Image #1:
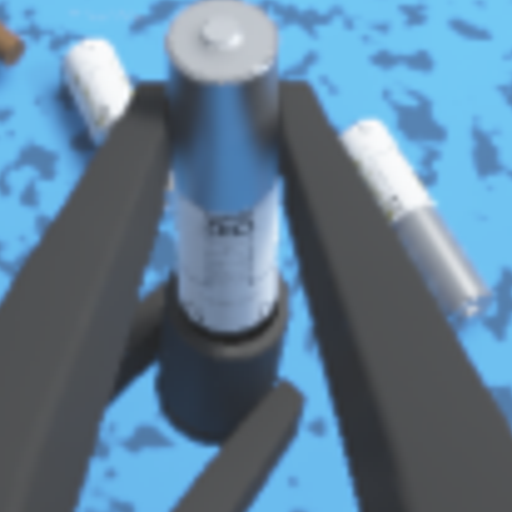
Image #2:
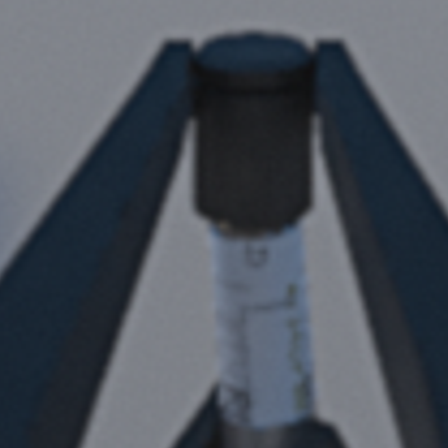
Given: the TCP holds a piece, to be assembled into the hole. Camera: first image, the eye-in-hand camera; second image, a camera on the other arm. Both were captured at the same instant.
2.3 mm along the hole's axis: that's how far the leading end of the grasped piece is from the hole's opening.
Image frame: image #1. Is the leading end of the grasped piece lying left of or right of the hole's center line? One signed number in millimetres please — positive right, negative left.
-0.4
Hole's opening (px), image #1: x=228, y=296
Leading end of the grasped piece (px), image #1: x=227, y=286
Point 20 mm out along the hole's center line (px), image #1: x=242, y=207
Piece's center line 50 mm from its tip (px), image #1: x=221, y=36
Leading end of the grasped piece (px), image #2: x=255, y=220
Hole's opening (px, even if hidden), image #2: x=253, y=204
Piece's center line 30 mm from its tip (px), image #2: x=270, y=429
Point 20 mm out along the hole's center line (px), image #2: x=252, y=338
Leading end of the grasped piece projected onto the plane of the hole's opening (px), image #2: x=255, y=204
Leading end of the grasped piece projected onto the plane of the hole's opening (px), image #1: x=225, y=295
